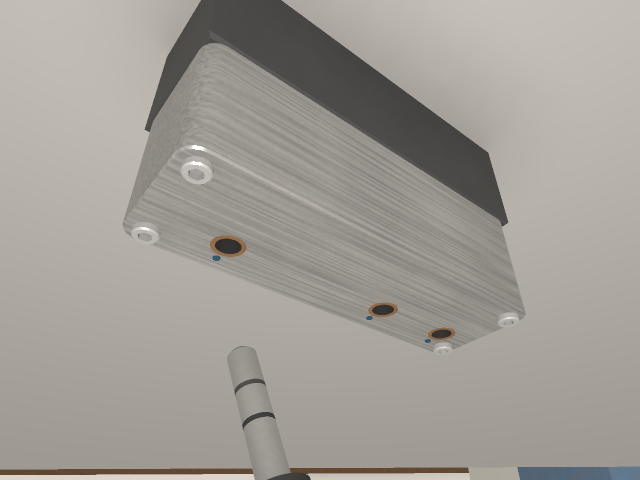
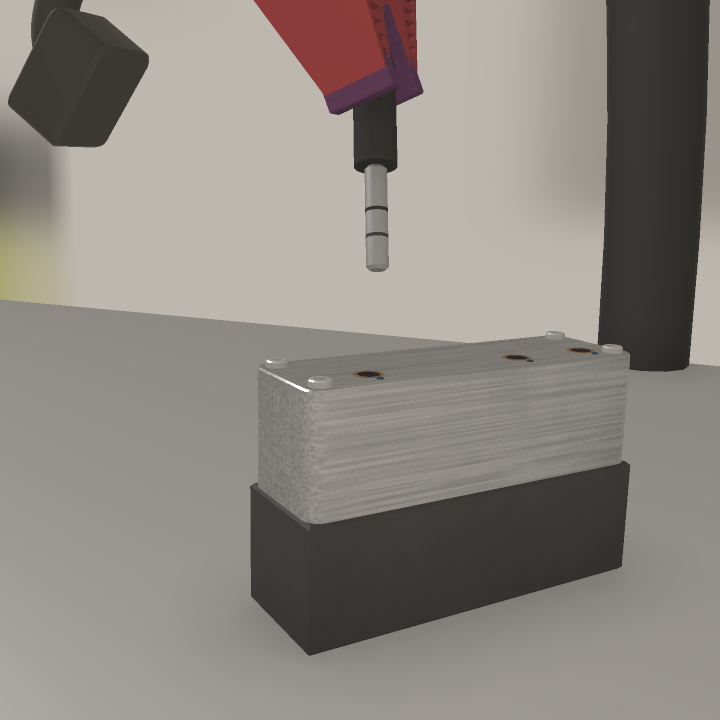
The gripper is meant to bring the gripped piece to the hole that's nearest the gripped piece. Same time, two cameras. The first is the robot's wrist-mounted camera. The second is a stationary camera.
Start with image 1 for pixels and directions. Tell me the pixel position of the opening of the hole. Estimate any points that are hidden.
[228, 246]

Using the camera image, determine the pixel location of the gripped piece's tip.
[240, 352]

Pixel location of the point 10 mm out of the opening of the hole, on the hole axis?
[223, 280]

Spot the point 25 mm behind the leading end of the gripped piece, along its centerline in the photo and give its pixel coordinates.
[269, 463]

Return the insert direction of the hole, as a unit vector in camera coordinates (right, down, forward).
[-0.01, -0.80, 0.59]

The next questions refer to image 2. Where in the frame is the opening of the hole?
[368, 374]

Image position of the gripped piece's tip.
[377, 270]

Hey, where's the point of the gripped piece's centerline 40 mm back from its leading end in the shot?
[375, 133]

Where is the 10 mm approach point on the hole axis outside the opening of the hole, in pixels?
[369, 338]

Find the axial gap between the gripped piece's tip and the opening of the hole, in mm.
28.4 mm

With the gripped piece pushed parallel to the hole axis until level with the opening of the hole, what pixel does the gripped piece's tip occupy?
[375, 370]

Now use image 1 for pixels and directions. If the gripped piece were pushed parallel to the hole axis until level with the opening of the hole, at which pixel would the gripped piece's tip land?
[251, 245]

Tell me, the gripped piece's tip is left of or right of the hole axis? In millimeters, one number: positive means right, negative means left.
5.6

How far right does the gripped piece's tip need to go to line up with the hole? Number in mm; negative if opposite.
-5.6

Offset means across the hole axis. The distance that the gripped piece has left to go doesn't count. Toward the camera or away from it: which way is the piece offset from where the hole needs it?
Toward

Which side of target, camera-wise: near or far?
Near.

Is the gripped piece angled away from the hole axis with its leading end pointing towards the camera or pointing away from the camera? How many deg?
Away, 13°

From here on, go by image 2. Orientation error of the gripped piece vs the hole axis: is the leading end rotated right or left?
Right
